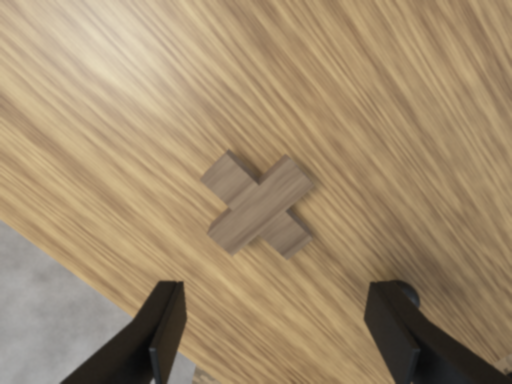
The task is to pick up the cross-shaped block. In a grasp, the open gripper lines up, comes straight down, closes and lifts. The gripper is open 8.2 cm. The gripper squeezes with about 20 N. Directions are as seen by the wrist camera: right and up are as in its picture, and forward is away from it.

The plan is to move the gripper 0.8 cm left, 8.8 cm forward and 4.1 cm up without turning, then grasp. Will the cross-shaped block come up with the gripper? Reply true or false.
true

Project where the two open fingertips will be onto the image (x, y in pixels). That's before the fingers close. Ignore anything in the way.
(205, 202) and (308, 203)
